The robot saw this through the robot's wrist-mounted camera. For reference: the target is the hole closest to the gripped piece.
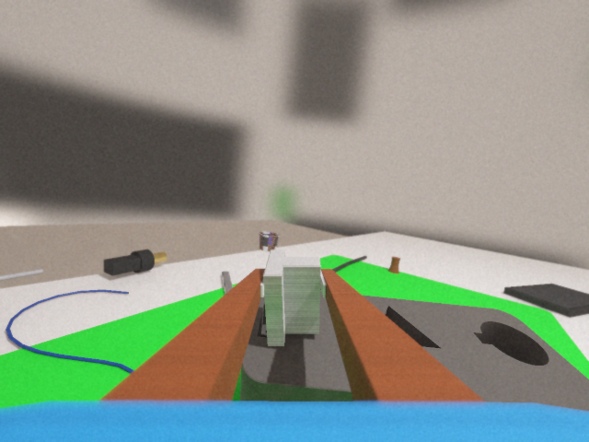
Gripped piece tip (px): [294, 328]
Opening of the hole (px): [286, 318]
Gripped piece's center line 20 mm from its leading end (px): [294, 296]
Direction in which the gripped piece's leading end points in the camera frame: [0.02, 0.95, 0.33]
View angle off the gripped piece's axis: 47 degrees
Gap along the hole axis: 2.0 mm
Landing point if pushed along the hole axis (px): [294, 330]
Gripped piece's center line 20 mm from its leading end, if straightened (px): [298, 297]

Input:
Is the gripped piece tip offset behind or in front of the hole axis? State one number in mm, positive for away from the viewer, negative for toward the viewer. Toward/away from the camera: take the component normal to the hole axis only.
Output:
-8.2

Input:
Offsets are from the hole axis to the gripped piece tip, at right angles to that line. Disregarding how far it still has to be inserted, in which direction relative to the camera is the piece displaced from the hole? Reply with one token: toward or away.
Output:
toward

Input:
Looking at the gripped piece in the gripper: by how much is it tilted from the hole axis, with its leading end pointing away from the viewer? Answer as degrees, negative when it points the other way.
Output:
-1

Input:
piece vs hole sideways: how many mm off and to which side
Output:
5.0 mm, right

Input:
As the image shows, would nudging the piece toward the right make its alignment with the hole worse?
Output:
Yes

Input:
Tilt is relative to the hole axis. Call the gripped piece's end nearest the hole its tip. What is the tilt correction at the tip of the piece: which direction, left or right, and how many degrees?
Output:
Left, 7°

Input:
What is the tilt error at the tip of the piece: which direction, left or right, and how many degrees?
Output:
Right, 7°
